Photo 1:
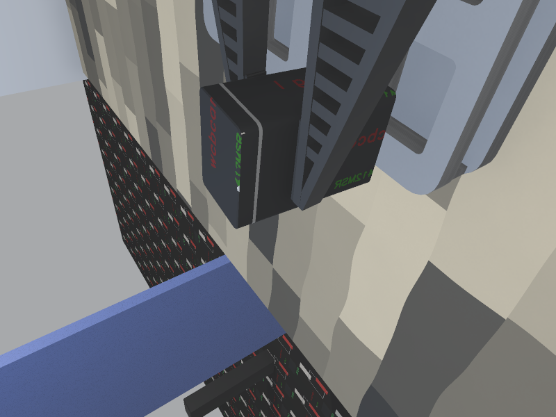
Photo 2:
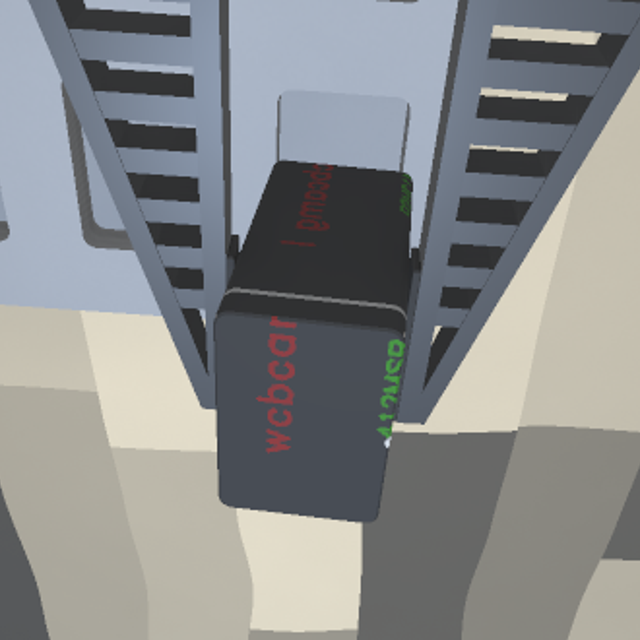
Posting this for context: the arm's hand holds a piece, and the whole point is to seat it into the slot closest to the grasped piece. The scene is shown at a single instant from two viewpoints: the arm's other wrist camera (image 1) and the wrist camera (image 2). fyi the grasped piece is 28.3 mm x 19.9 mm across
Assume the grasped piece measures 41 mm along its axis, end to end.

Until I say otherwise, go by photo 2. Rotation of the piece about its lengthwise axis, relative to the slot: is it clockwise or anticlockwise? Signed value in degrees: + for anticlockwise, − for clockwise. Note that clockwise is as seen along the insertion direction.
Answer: 0

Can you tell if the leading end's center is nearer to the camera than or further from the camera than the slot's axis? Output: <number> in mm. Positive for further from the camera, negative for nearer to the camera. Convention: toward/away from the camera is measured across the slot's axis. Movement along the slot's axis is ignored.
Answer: 3.0

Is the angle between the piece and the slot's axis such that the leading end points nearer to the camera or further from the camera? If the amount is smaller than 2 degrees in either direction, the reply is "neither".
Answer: neither

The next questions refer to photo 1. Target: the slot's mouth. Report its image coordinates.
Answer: [409, 96]

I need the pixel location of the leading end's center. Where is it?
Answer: [358, 122]

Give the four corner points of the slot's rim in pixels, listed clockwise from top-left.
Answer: [397, 31], [458, 62], [420, 156], [371, 122]

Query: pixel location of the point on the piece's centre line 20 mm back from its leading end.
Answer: [296, 139]

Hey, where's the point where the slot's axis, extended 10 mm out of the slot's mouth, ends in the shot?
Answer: [385, 104]

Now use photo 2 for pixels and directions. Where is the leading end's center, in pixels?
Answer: [335, 257]

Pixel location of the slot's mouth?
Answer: [337, 185]

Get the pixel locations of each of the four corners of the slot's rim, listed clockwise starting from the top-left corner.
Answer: [277, 88], [412, 98], [389, 269], [273, 260]

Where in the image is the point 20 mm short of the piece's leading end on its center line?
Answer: [322, 328]

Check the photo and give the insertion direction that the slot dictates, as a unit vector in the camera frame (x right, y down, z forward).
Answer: [0.05, -0.67, 0.74]

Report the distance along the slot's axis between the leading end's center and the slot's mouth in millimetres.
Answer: 19.5 mm

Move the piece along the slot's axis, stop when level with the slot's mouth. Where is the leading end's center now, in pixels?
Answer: [338, 202]

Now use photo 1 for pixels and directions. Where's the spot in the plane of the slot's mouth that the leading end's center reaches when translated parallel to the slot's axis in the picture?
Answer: [407, 106]

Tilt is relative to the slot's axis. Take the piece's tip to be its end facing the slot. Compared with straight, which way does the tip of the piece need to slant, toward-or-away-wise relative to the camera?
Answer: Away from the camera
